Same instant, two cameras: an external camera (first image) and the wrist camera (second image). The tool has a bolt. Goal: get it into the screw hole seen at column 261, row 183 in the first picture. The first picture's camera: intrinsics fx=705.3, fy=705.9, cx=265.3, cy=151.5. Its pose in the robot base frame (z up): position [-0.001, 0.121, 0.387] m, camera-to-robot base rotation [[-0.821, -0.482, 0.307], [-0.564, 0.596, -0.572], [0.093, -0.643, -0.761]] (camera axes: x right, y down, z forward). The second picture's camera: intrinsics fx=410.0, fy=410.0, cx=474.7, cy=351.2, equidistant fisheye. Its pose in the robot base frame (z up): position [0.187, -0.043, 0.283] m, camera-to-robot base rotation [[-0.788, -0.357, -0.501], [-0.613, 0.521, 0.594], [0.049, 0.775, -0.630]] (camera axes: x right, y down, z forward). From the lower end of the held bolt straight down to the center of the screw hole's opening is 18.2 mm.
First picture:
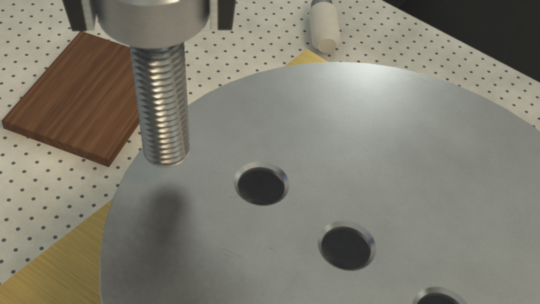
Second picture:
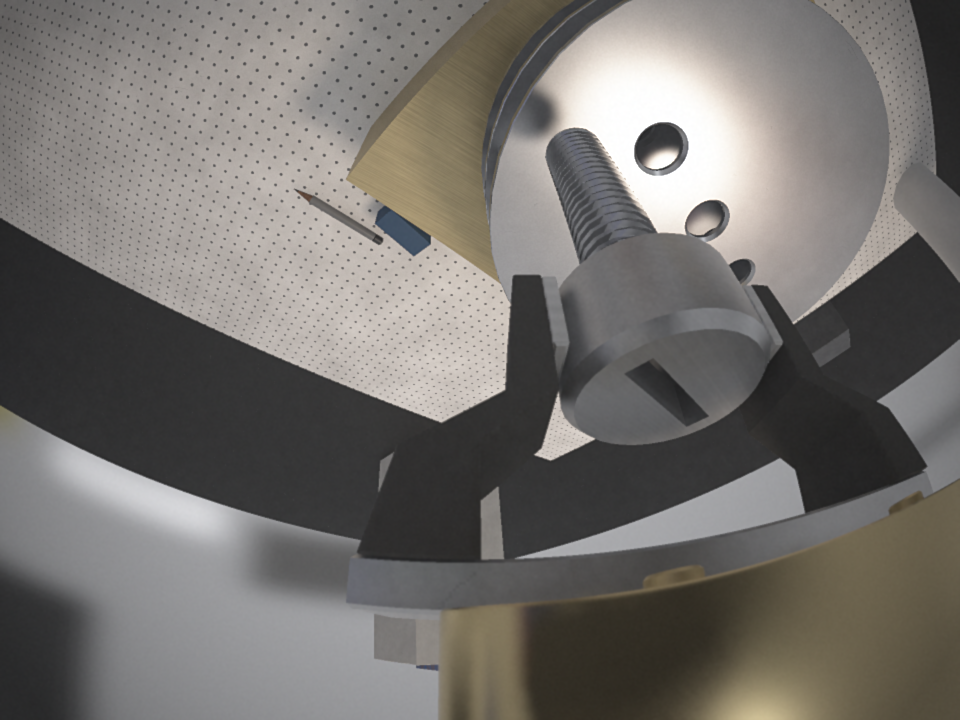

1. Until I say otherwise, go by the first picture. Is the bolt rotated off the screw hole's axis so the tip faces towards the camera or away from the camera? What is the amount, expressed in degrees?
0.2 degrees away

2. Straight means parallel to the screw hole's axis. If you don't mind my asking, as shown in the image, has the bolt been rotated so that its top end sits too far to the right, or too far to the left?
Its top end sits 2.6° too far to the left.

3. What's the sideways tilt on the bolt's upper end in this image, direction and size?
Left, 2.6°
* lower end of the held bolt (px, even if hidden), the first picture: [166, 151]
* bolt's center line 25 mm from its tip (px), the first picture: [163, 110]
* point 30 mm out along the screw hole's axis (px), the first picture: [268, 138]
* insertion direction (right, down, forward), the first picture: [-0.09, 0.64, 0.76]
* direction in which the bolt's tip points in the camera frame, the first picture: [-0.05, 0.64, 0.77]
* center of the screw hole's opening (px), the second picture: [661, 149]
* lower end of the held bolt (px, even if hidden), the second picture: [574, 153]
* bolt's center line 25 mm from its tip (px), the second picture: [591, 188]
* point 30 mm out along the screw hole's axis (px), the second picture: [696, 186]
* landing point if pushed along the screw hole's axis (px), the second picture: [561, 134]
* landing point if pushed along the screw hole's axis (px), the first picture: [167, 177]

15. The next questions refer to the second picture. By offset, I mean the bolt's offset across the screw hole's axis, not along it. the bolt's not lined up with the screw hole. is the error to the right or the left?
to the left

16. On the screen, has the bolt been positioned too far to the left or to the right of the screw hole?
It has been positioned too far to the left.
